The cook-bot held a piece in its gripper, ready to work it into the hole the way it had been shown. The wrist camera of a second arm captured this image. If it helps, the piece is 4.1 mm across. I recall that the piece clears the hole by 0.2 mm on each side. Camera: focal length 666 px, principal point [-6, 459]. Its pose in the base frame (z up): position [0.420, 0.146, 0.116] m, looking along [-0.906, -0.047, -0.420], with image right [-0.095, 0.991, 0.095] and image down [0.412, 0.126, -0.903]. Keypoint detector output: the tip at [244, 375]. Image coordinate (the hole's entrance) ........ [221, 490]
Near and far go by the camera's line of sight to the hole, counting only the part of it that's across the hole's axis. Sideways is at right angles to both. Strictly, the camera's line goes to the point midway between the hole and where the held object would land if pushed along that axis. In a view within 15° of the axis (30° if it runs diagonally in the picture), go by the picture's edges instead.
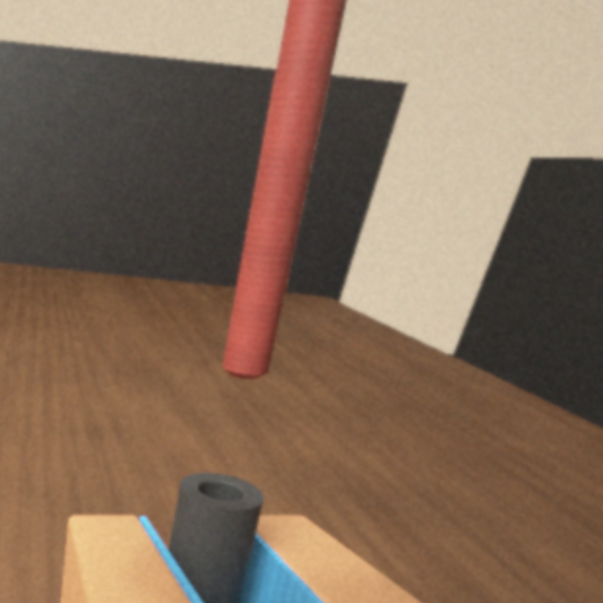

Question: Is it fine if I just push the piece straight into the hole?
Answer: Yes. It's lined up and straight, so guide it straight in.
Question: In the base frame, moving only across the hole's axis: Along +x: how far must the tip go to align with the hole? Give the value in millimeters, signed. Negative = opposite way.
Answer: 0.0
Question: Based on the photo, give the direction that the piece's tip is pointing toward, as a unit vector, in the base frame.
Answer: [0.01, 0.06, -1.00]
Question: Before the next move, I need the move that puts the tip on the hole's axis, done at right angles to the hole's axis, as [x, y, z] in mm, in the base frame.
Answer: [0.0, 0.0, 0.0]
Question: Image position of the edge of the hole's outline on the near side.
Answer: [219, 499]
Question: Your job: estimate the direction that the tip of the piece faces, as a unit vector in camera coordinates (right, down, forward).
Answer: [-0.03, 0.91, 0.41]
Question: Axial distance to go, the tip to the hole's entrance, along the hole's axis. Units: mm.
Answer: 11.9 mm
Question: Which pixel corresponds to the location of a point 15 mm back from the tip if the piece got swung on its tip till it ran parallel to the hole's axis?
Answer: [278, 201]
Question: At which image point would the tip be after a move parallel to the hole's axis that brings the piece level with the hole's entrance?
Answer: [221, 490]
